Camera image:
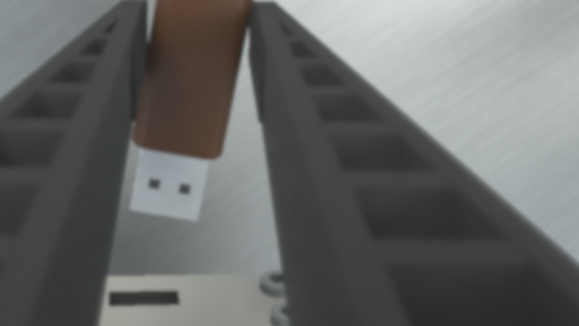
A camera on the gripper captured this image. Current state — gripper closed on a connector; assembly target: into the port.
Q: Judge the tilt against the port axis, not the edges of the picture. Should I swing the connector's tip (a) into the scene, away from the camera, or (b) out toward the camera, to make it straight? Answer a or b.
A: b

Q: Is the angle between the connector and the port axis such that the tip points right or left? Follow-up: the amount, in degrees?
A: Left, 8°

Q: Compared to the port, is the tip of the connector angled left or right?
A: Left.

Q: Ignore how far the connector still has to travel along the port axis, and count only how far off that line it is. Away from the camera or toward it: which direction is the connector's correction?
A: Toward the camera.

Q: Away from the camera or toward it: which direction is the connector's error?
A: Away from the camera.

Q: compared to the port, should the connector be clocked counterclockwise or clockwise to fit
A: counterclockwise

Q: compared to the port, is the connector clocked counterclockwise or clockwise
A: clockwise

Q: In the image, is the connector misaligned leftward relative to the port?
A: No

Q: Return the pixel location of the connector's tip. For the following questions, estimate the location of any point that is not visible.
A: (164, 210)

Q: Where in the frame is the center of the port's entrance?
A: (143, 298)

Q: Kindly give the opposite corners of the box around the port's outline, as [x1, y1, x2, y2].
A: [108, 290, 180, 306]

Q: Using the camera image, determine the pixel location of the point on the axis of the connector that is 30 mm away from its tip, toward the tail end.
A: (195, 48)

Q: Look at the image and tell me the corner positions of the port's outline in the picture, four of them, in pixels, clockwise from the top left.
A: (108, 291), (178, 290), (180, 305), (108, 306)

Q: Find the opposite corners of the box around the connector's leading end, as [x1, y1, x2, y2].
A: [129, 199, 197, 222]

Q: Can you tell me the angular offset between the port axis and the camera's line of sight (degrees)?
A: 60°

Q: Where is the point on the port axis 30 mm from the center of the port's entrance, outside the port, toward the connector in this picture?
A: (148, 135)

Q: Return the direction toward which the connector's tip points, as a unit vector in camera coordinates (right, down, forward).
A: [-0.19, 0.96, 0.20]

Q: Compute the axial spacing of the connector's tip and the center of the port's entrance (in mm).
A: 15 mm

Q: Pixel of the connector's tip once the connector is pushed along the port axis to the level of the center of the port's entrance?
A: (161, 291)

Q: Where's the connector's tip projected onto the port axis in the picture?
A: (146, 216)

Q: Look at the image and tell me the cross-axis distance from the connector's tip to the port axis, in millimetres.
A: 4 mm
